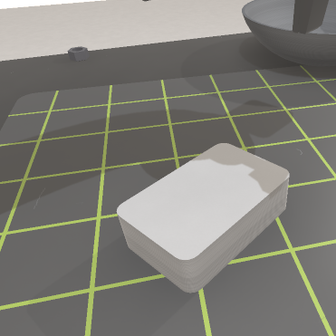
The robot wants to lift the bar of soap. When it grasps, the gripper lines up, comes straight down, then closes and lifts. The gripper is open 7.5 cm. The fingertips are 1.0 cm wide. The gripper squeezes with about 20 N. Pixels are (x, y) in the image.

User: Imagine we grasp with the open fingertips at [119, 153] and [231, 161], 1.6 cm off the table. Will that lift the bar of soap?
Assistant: No.
